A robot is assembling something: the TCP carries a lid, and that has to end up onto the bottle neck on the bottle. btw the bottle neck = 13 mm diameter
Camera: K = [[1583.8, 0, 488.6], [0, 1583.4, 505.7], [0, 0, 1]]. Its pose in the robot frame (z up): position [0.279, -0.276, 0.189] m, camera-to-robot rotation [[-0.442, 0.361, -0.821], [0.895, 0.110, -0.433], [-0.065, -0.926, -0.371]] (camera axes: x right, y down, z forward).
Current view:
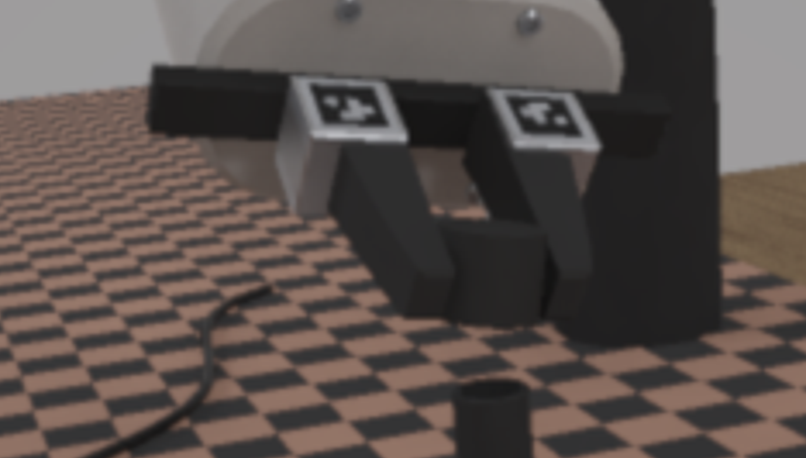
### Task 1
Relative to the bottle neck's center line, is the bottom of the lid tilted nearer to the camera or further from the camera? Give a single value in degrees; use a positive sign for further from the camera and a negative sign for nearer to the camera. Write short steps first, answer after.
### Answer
If it were straight, the lid would be seen about 75° from end-on
It's seen about 78° from end-on
Its rear end leans 78 - 75 = 3° further from the camera, so its bottom points nearer to the camera
Answer: -3
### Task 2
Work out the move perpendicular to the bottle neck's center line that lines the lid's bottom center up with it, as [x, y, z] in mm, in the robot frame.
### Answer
[11.1, 6.0, 0.0]
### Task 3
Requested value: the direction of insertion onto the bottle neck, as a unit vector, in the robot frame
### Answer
[0.00, 0.00, -1.00]
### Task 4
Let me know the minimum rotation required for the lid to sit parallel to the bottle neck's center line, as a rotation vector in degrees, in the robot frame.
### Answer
[6, 7, 0]
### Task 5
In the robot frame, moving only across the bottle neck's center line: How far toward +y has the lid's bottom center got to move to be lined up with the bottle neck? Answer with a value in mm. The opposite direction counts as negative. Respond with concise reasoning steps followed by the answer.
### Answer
Move to the right ≈ 0.2 mm, along [-0.46, 0.89, 0.00]
Move further from the camera ≈ -12.6 mm, along [-0.89, -0.46, 0.00]
y: 0.2 × 0.89 + -12.6 × -0.46 = 6.0 mm
Answer: 6.0
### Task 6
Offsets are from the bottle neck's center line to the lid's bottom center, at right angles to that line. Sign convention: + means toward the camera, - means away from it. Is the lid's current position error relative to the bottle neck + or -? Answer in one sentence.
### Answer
The error is -.
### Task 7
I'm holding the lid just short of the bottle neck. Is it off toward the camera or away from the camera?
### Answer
It's off away from the camera.
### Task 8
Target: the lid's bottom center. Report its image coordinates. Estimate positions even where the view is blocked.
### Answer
(484, 317)
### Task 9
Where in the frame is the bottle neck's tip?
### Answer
(490, 388)
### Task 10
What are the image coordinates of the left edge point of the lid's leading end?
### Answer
(429, 313)
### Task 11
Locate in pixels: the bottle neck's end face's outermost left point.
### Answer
(450, 391)
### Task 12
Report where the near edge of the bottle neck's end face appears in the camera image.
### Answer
(491, 401)
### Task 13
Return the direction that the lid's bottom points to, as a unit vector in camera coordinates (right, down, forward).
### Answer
[-0.08, 0.95, 0.32]
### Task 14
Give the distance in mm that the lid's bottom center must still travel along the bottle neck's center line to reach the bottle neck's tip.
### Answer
8.5 mm
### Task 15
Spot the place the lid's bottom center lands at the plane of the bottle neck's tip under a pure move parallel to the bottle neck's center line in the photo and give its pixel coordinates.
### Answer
(487, 366)
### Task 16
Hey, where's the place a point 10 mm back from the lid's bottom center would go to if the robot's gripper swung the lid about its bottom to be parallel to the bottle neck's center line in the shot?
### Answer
(480, 259)
